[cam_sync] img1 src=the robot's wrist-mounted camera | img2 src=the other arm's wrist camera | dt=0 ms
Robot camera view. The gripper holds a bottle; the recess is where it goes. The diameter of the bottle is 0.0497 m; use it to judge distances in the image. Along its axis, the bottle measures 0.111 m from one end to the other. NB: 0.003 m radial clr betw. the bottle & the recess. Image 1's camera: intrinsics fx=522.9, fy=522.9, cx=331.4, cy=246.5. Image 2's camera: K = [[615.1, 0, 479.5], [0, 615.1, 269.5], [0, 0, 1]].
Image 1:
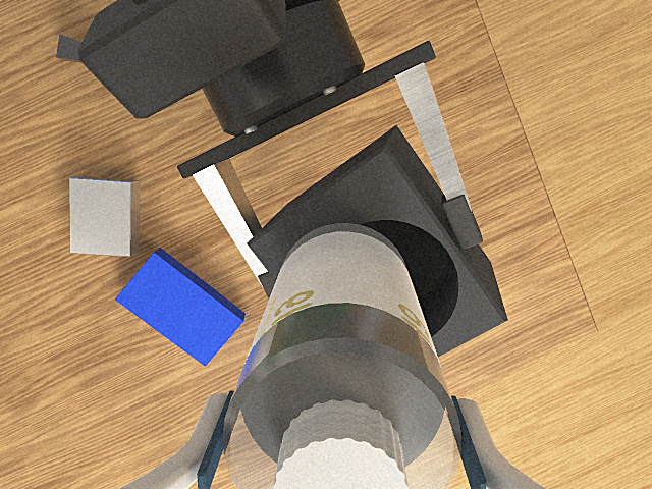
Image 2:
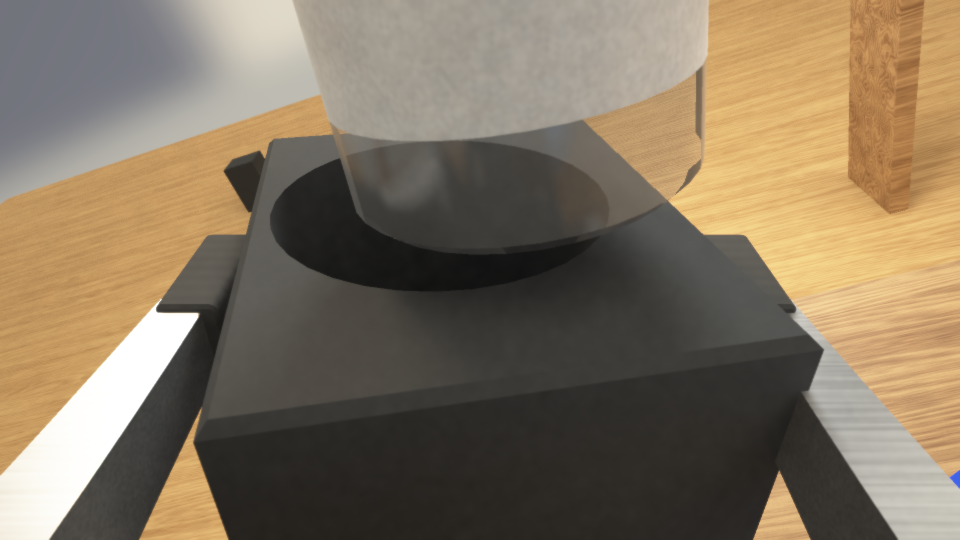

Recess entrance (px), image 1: (387, 287)
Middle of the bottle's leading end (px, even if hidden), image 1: (344, 284)
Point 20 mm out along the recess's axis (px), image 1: (382, 308)
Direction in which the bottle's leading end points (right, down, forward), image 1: [0.03, -0.28, 0.96]
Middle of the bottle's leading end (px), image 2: (523, 173)
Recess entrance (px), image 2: (441, 198)
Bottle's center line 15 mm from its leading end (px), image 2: (509, 70)
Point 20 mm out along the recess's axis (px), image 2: (436, 78)
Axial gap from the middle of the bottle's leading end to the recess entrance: 8.9 mm
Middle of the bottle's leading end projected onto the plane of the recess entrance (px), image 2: (522, 227)
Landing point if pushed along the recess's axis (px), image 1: (347, 275)
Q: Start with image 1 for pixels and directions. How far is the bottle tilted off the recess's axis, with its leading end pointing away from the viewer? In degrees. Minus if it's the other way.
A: 5.2
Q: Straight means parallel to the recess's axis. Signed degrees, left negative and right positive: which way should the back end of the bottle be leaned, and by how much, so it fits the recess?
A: -7.6°
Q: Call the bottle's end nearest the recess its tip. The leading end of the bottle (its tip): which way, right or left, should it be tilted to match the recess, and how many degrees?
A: Right, 7.6°
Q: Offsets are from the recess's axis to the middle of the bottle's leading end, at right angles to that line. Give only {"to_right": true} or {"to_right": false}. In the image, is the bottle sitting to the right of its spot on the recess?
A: {"to_right": false}
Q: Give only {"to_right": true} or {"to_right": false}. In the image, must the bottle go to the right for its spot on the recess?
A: {"to_right": true}
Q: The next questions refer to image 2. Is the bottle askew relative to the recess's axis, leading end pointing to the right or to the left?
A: Right
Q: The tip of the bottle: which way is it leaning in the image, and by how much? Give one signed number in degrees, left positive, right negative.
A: -9.2°
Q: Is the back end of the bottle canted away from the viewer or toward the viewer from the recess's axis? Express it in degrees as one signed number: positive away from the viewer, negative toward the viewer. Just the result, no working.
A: 0.9
